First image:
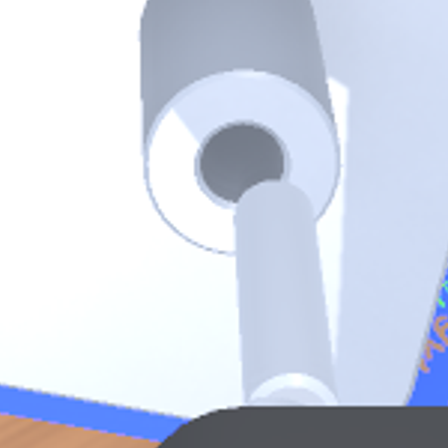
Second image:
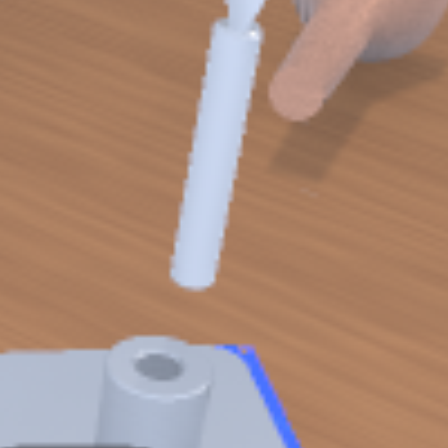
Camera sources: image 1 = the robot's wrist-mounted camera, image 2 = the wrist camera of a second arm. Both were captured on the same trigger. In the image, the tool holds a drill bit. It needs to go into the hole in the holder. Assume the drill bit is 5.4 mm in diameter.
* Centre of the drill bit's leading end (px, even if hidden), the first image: (273, 215)
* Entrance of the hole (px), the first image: (242, 166)
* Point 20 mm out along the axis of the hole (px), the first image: (254, 281)
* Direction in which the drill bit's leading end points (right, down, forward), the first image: [-0.01, -0.43, 0.90]
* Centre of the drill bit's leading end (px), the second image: (191, 280)
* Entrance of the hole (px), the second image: (159, 364)
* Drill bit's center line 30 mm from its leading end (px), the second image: (234, 46)
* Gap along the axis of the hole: 13 mm
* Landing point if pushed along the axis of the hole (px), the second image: (177, 369)
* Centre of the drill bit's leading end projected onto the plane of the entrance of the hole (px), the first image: (264, 142)
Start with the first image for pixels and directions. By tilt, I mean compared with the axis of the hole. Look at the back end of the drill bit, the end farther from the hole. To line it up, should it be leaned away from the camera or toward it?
Away
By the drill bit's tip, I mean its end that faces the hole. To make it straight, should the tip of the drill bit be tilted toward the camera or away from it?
The tip should be tilted 2° toward the camera.
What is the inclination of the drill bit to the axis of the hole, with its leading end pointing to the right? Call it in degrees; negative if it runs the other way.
+1
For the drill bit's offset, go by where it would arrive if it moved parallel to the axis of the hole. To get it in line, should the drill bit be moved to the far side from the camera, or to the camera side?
To the far side from the camera, 2 mm.
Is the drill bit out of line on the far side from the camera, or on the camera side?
On the camera side, 2 mm.
